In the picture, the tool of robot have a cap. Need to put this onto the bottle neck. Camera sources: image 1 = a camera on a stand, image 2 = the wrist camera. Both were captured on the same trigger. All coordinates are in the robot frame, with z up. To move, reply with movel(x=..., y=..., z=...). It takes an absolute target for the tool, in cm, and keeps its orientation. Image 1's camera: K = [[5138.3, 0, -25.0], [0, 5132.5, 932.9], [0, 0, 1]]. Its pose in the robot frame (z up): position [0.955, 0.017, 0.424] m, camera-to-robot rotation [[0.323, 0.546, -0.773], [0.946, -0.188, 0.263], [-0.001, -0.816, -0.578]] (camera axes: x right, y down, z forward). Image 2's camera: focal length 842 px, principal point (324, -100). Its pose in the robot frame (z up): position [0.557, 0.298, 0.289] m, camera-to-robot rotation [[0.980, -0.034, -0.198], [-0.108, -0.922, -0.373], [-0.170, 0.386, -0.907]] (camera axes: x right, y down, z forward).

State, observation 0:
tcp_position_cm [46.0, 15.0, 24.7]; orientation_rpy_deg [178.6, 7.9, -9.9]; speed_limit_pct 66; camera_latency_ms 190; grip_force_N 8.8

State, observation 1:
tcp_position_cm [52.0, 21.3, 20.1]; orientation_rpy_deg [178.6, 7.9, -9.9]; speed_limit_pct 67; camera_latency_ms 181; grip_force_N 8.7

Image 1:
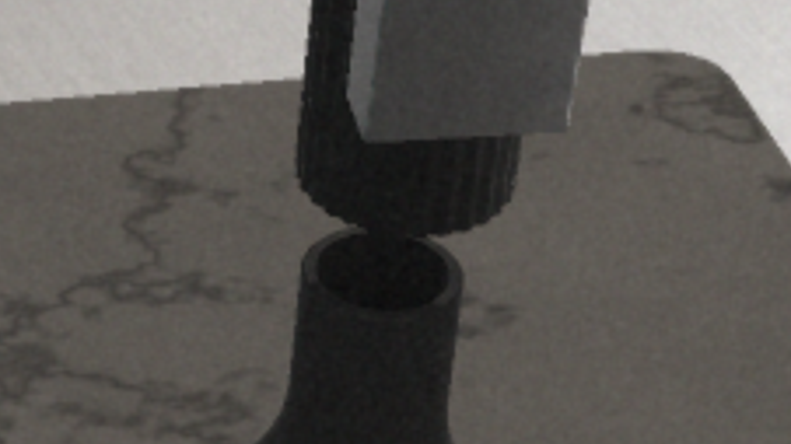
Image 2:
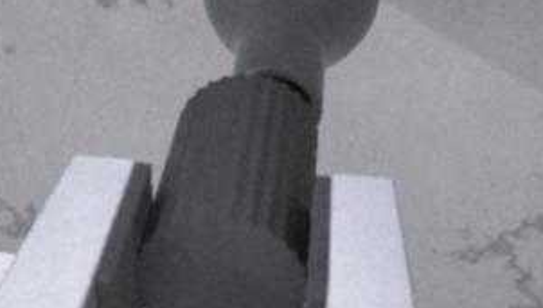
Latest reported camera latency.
181 ms
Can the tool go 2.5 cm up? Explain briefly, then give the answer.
Now at [52.0, 21.3, 20.1]
Move by [0.0, 0.0, 2.5]
x: 52.0 + 0.0 = 52.0
y: 21.3 + 0.0 = 21.3
z: 20.1 + 2.5 = 22.6
Answer: movel(x=52.0, y=21.3, z=22.6)
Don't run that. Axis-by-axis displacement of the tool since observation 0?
[6.0, 6.3, -4.6]
